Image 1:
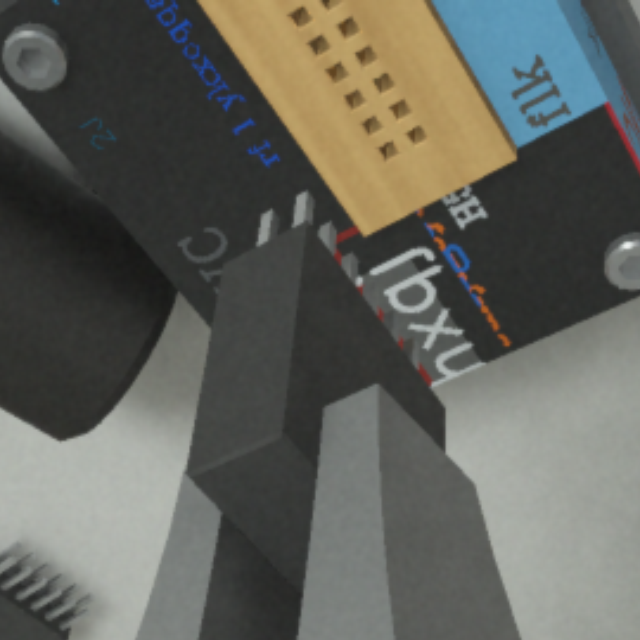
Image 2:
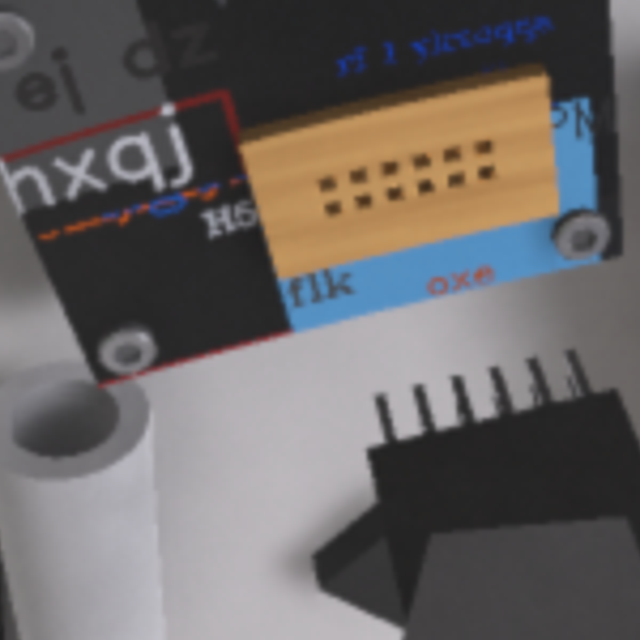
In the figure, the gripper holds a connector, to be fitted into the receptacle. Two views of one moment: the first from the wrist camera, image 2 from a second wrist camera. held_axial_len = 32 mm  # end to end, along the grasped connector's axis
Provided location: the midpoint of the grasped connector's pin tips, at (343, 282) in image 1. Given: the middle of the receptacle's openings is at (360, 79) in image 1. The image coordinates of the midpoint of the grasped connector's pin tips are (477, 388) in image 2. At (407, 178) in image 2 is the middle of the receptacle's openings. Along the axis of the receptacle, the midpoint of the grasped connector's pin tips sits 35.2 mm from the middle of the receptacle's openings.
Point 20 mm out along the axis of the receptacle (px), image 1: (351, 185)
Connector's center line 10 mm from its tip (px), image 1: (337, 355)
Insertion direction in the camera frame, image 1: [0.08, -0.74, 0.67]
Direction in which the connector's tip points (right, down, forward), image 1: [0.08, -0.74, 0.66]
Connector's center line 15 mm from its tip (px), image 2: (516, 508)
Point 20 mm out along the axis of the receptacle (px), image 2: (444, 286)
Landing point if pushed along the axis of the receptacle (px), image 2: (406, 178)
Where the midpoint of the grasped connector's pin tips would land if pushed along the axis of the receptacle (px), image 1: (361, 80)
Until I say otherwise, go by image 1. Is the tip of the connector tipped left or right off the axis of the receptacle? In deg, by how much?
0 degrees
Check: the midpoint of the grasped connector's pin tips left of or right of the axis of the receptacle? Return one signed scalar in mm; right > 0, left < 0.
0.0
